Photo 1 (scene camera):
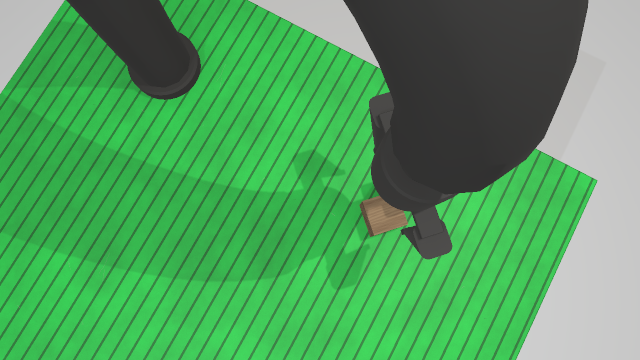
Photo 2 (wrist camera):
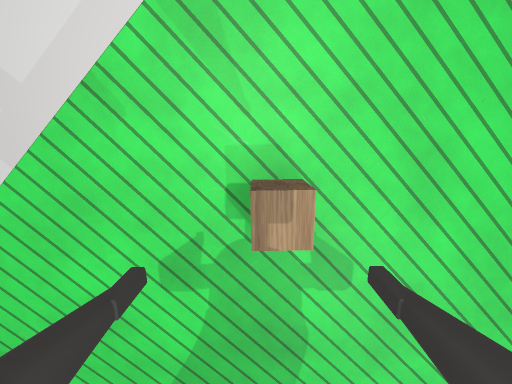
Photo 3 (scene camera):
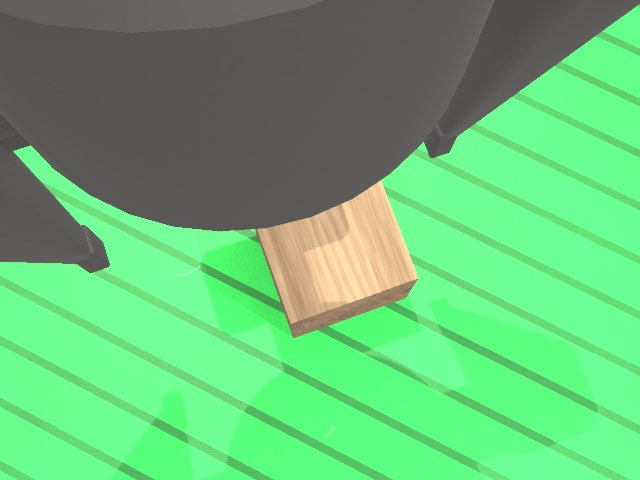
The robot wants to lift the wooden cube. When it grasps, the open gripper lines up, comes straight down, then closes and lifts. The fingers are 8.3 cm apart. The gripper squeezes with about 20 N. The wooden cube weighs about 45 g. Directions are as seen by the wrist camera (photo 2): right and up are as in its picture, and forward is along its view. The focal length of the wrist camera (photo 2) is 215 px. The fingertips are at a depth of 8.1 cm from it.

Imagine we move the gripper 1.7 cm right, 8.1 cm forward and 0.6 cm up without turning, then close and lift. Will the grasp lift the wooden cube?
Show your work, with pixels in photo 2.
Open fingertips: [223, 226] and [334, 225]
Their height above the table: 2.4 cm
Way in: clear.
The fingers overlap it by 1.8 cm from their tips.
Width at the pads: 4.1 cm
Once gripped, the pads press on it head-on.
Weight: about 45 g
Center of mass: [279, 211], 1.0 cm horizontally from the middle of where it's gripped
The pads can hold that.
Answer: Yes

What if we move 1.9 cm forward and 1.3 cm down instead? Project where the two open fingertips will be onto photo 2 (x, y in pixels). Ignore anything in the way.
[167, 286] and [346, 285]

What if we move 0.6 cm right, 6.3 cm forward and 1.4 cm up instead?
[204, 217] and [327, 217]
